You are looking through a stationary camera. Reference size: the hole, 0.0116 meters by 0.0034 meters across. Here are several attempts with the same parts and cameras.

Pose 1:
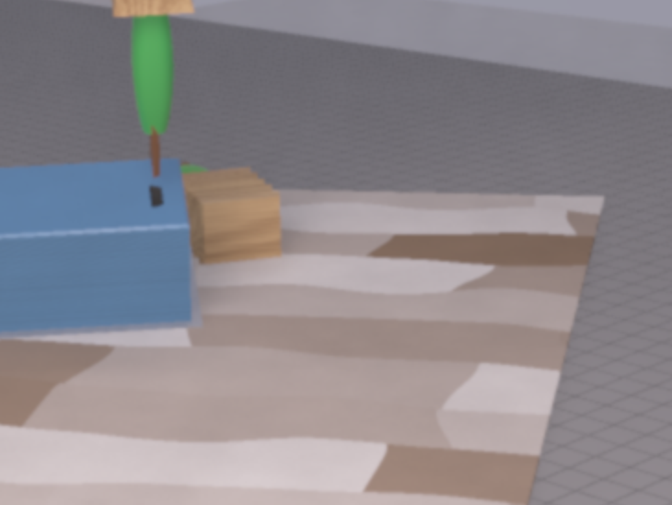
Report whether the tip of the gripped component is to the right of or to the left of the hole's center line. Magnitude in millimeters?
0.0 mm

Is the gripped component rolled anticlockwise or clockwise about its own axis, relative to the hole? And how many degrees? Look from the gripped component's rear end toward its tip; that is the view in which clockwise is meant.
0°

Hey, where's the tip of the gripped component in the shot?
[155, 168]

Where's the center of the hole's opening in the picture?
[156, 196]

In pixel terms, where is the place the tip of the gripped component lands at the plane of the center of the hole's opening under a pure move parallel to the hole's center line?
[156, 196]

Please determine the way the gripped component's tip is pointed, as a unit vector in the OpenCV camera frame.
[0.03, 0.83, 0.56]

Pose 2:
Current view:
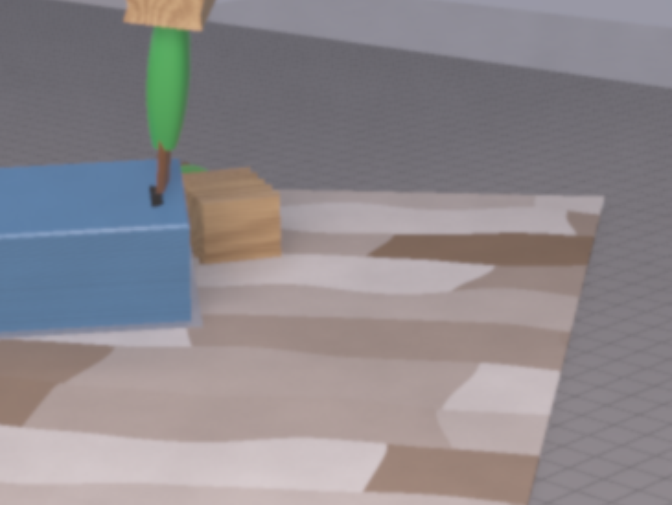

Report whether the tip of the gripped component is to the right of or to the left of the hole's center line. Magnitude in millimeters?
Right, 2.0 mm

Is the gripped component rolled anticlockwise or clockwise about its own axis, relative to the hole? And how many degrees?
Clockwise, 15°

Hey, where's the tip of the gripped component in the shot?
[163, 185]

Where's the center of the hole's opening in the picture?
[156, 196]

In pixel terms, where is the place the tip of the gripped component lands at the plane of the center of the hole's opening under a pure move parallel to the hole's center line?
[163, 193]

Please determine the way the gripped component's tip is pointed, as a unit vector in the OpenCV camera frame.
[-0.03, 0.86, 0.51]

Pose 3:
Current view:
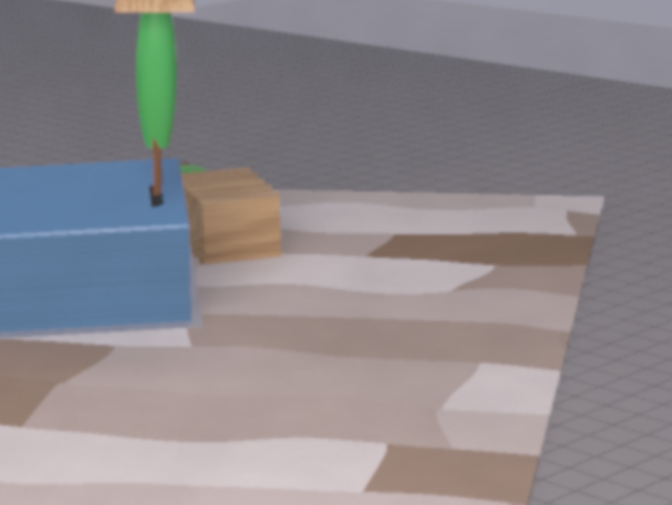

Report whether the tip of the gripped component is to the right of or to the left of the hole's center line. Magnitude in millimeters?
Right, 0.6 mm

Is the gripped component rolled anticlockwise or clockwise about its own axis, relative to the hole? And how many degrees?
Clockwise, 5°

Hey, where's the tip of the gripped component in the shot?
[158, 188]

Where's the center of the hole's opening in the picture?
[156, 196]

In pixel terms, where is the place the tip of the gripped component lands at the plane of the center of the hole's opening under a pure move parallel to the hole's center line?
[158, 207]

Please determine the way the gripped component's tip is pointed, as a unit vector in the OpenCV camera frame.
[0.02, 0.92, 0.39]

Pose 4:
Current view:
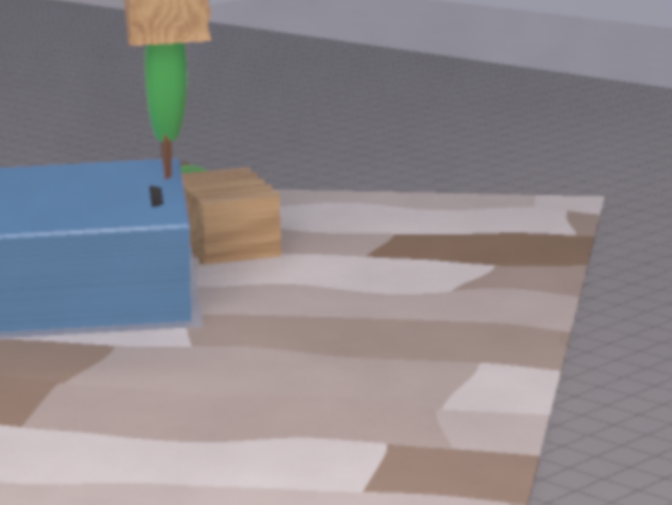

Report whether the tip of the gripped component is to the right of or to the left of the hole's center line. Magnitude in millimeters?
Right, 3.0 mm

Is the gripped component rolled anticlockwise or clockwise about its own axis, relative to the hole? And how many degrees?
Anticlockwise, 1°

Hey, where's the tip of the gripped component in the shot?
[166, 167]

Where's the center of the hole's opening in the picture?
[156, 196]

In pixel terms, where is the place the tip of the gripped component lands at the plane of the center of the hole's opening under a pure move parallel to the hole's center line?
[167, 198]

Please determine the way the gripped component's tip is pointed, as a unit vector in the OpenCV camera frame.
[0.02, 0.71, 0.70]

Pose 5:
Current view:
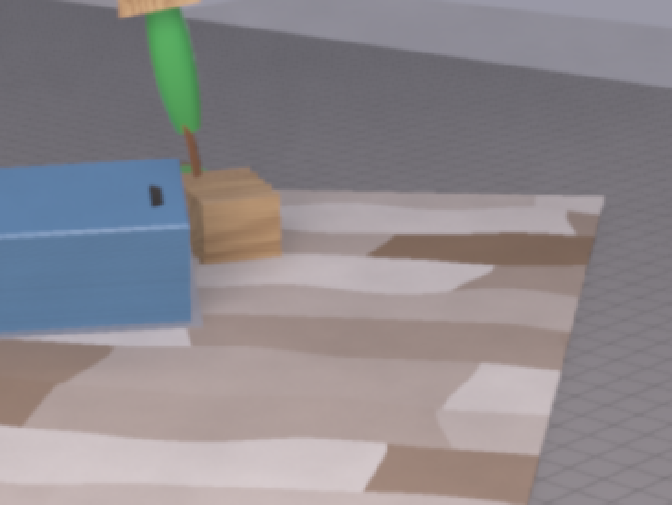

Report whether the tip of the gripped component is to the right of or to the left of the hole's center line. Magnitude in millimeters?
Right, 10.9 mm

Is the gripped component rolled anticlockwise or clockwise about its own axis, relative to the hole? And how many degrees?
Clockwise, 2°

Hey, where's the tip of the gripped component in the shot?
[197, 168]

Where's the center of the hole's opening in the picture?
[156, 196]

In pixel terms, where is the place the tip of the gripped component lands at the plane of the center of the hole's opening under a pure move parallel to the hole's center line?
[198, 226]

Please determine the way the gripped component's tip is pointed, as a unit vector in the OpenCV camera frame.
[0.20, 0.82, 0.53]

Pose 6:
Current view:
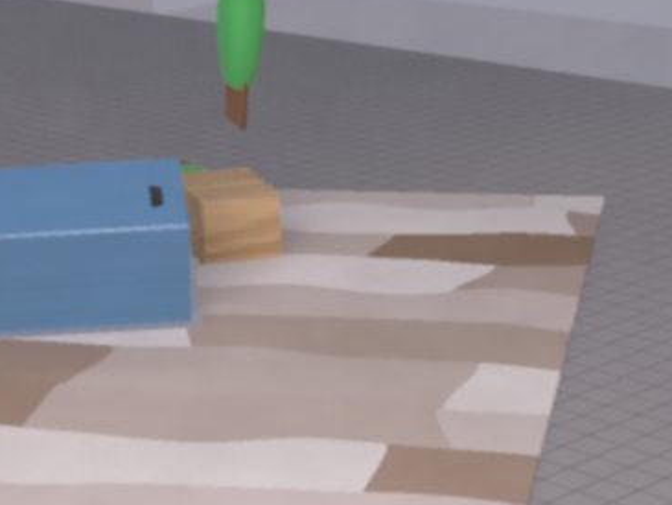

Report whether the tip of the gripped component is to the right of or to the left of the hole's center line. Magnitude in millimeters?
Right, 22.3 mm

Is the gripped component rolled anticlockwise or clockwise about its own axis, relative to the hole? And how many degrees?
Anticlockwise, 23°

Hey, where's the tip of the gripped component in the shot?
[236, 122]

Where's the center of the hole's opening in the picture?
[156, 196]

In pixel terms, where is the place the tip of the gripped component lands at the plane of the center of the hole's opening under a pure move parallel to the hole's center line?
[236, 144]

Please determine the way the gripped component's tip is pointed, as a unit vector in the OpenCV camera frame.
[0.00, 0.83, 0.56]

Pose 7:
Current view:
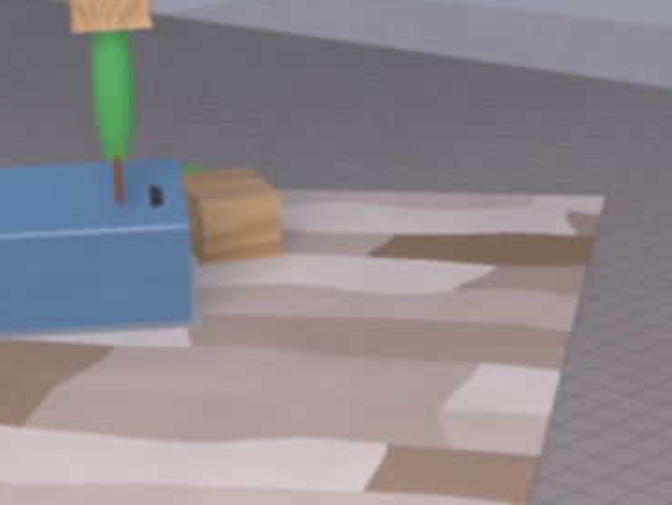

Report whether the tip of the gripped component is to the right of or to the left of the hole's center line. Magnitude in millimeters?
Left, 10.1 mm

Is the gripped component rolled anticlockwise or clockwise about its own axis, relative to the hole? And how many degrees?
Anticlockwise, 1°

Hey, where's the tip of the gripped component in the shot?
[118, 198]

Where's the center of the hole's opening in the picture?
[156, 196]

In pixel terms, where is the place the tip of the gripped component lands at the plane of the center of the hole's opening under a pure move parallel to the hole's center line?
[119, 212]

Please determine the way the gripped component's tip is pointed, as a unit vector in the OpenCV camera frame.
[0.04, 0.89, 0.46]

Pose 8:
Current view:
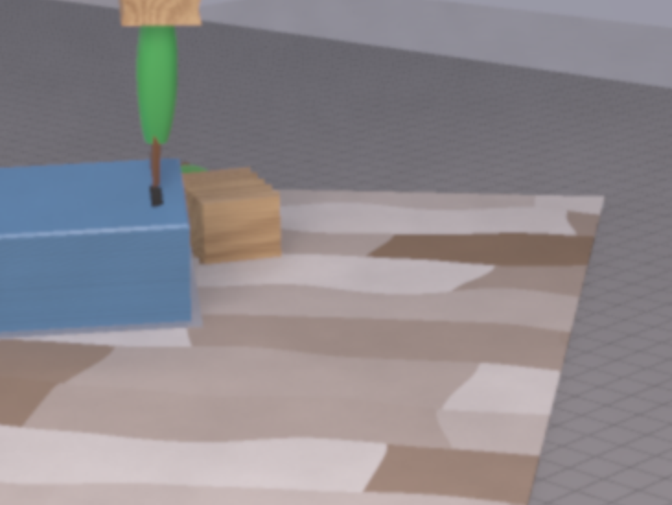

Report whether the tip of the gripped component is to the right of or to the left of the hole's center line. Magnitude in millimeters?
Left, 0.2 mm

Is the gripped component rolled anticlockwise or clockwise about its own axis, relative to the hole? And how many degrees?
0°

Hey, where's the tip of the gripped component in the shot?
[155, 178]

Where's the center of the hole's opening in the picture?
[156, 196]

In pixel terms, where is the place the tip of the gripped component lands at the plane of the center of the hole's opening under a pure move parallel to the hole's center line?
[155, 189]

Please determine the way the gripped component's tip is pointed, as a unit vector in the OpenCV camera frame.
[-0.01, 0.84, 0.55]
